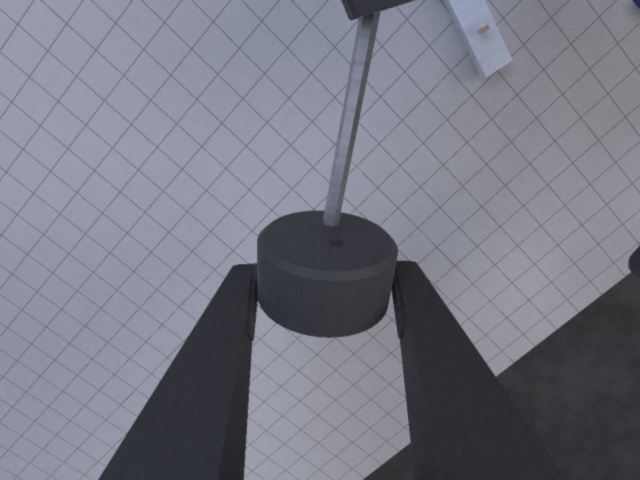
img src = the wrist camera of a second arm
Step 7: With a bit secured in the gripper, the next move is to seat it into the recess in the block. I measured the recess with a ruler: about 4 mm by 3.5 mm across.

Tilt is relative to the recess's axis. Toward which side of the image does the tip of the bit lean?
Left
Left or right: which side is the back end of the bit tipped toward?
Right
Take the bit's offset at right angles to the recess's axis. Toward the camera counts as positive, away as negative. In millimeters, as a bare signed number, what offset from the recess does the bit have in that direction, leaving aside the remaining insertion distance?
-3
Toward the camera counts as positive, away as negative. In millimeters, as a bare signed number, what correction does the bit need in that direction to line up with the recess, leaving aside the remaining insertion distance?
3
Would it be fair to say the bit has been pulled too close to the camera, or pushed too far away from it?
pushed
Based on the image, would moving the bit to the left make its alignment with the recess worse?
Yes
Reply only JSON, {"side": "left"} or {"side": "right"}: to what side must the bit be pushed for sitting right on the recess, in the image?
{"side": "right"}
